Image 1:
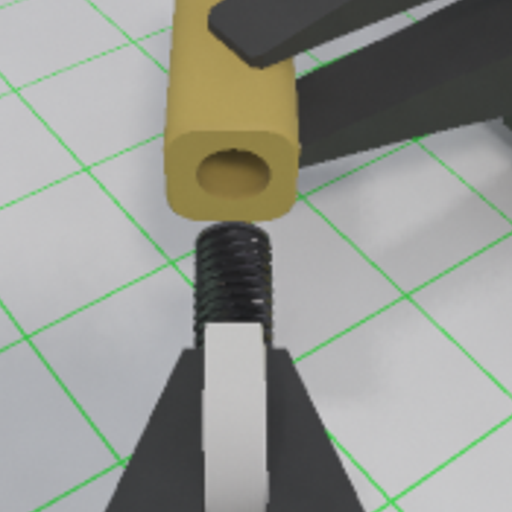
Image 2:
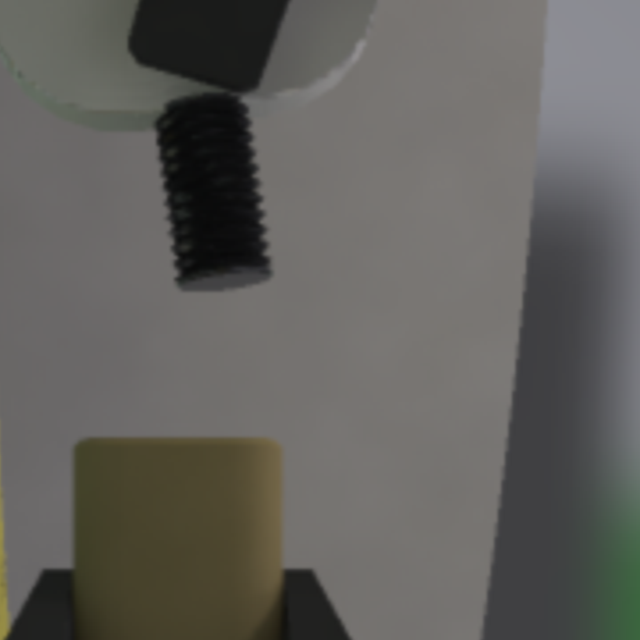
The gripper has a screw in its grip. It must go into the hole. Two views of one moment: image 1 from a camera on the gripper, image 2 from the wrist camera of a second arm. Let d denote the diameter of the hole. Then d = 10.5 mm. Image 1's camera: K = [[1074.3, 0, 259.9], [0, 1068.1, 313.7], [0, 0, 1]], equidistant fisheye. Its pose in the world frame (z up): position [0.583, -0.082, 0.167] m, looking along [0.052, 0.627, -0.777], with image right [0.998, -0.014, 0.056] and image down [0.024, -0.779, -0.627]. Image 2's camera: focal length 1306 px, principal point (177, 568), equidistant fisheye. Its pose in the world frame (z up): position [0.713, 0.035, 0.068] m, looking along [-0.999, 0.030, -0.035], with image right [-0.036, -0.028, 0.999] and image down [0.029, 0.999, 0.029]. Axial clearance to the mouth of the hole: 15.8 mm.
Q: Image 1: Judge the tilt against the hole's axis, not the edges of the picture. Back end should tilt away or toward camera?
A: toward
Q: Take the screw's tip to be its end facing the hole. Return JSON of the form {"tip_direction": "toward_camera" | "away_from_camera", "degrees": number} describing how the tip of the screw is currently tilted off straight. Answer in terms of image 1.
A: {"tip_direction": "toward_camera", "degrees": 7}
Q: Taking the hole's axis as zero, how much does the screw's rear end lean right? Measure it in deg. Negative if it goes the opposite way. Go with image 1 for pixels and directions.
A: 1
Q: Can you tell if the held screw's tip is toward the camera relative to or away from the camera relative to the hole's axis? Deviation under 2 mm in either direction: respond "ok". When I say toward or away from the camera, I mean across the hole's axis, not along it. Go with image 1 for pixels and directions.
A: toward
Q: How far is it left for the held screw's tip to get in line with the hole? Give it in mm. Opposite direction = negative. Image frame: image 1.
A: 0.0
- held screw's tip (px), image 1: (233, 240)
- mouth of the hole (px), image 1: (233, 175)
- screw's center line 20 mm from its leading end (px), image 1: (234, 381)
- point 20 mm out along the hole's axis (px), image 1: (232, 286)
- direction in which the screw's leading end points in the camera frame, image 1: [-0.02, -0.87, 0.50]
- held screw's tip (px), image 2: (225, 282)
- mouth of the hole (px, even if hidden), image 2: (183, 442)
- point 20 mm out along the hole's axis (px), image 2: (183, 241)
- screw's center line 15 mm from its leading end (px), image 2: (204, 138)
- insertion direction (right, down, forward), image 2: [0.00, 1.00, 0.03]
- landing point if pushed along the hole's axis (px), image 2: (225, 442)
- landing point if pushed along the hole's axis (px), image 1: (233, 154)
